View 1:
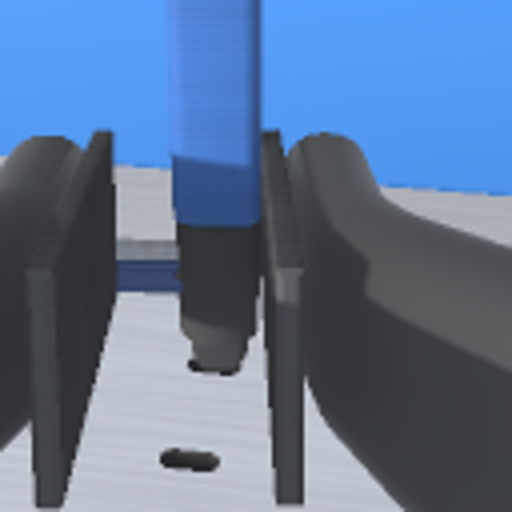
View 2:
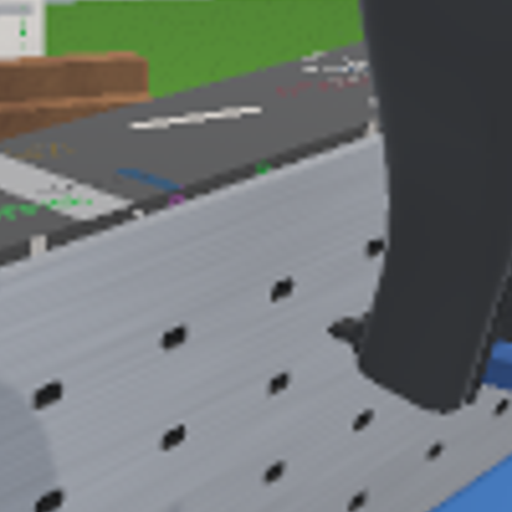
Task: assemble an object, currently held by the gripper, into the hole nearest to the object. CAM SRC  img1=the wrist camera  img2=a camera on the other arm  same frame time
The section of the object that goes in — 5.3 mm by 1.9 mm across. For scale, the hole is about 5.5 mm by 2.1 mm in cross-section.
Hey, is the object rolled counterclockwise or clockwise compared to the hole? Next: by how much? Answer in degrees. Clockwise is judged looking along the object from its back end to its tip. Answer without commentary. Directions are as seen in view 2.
counterclockwise, 6 degrees
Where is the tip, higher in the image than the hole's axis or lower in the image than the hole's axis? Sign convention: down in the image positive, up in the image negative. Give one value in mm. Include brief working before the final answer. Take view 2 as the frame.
Tip at x=334, y=326, hole at x=282, y=289
Gap along the axis ≈ 10.3 mm
Pushed straight in, it lands at x=271, y=312
Its miss has a component of 24.2 px down in the image
Scale that way ≈ 7.15 px/mm
Offset = 24.2 / 7.15 = 3.4 mm
Answer: +3.4
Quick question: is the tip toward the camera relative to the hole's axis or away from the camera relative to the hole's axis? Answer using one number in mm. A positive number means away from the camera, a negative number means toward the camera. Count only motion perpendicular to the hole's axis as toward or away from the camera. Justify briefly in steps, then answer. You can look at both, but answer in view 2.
View 2: tip at x=334, y=326, hole at x=282, y=289
View 1: tip at x=220, y=365, hole at x=189, y=460
Let g be the gap along the axis, d the offset away from view 2's camera, and s the offset downward in view 2
s ≈ 3.4 mm
In view 2 it looks 8.2 mm out along the axis: 0.87 g + 0.49 d = 8.2
In view 1 it looks 3.2 mm across the axis (right is positive): -0.84 d + 0.54 s = 3.2
Solving: g = 10.3 mm, d = -1.6 mm
Answer: -1.6
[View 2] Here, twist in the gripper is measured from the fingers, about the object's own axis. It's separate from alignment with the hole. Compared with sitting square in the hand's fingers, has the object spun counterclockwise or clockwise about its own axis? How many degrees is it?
clockwise, 4 degrees
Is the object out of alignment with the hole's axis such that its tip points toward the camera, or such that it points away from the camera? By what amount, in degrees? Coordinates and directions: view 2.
0 degrees
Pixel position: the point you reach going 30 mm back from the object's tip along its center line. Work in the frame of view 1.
x=215, y=90
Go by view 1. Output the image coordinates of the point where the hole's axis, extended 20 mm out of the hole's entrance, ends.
x=184, y=299
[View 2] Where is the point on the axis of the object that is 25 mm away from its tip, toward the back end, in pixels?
x=496, y=363
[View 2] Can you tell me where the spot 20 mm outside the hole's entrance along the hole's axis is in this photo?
x=406, y=317
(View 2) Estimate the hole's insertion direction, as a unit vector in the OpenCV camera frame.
[-0.86, -0.27, 0.43]
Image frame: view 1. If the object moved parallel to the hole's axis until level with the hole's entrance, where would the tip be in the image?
x=221, y=444
